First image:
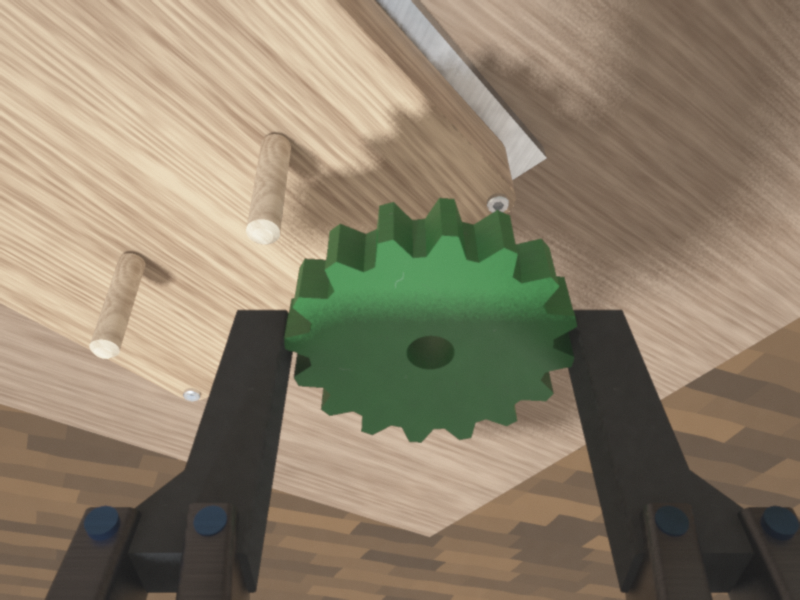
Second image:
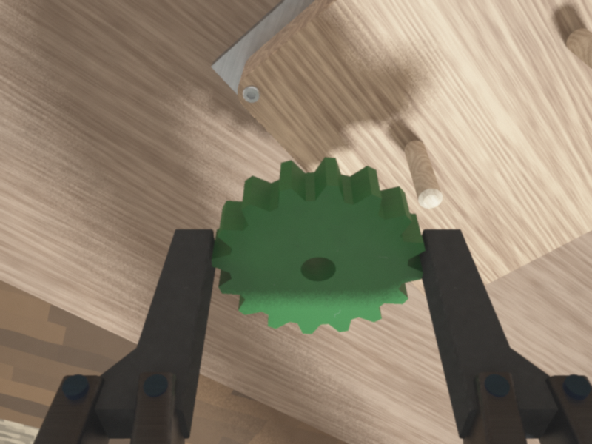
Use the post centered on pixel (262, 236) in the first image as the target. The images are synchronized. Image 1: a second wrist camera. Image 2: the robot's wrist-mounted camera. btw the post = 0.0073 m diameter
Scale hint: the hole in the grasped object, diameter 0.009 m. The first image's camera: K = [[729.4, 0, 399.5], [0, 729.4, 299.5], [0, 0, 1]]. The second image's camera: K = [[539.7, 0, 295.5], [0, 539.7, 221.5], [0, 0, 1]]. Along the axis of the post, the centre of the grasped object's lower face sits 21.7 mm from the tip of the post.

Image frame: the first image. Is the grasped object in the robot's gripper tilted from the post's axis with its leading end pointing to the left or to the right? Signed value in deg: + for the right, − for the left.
+2
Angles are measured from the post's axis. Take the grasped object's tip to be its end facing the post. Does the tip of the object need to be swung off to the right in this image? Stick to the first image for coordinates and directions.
No.
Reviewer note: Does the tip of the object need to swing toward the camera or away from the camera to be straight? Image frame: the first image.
The tip needs to swing 6° toward the camera.
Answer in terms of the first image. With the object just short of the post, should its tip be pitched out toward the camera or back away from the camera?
Out toward the camera
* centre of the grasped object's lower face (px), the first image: x=428, y=312
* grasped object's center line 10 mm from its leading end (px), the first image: x=430, y=349
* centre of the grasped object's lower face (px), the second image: x=317, y=239
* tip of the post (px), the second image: x=431, y=201
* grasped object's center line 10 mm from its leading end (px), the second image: x=318, y=266
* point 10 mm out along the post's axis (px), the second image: x=437, y=220
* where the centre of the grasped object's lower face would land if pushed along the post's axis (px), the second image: x=316, y=195
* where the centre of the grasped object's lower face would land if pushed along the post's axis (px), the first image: x=423, y=238
